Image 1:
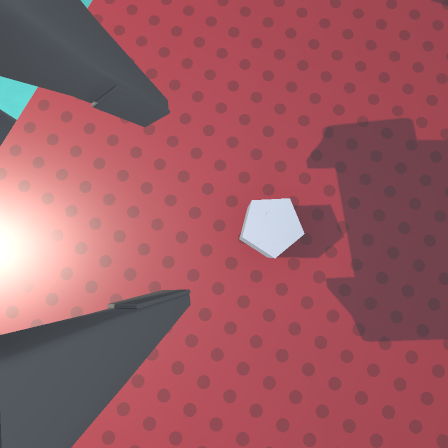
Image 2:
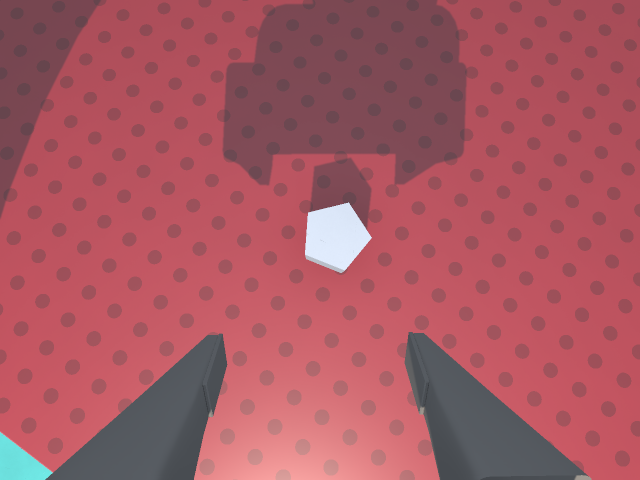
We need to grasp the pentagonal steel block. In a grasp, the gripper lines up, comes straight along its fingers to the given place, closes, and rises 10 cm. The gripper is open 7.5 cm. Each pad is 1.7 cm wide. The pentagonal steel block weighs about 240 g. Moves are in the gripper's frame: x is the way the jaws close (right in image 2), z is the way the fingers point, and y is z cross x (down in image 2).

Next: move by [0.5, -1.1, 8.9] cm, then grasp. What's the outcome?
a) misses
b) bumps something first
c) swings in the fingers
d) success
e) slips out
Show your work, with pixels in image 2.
Open fingertips: [261, 231] and [384, 231]
Their height above the table: 1.7 cm
Way in: clear.
The fingers overlap it by 2.1 cm from their tips.
Width at the pads: 3.8 cm
Once gripped, the pads press on it head-on.
Weight: about 240 g
Center of mass: [334, 238]
The pads can hold that.
Answer: d
